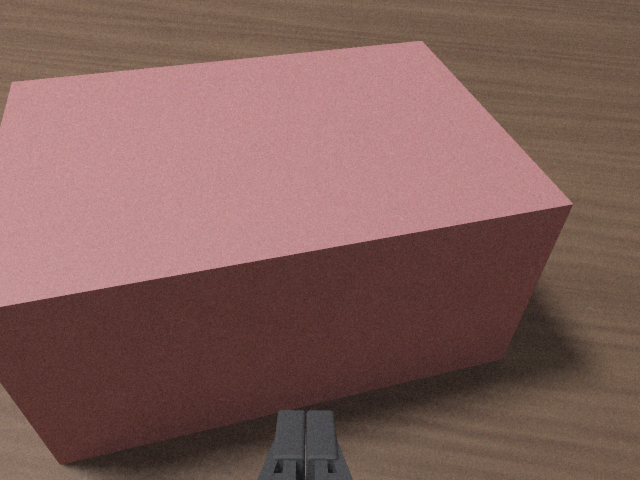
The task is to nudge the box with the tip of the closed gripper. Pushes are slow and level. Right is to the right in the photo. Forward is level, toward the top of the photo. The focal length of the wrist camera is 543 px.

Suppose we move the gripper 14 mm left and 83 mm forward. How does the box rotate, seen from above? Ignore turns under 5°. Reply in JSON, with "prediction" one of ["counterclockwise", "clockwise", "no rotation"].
{"prediction": "no rotation"}

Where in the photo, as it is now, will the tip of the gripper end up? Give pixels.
(271, 204)
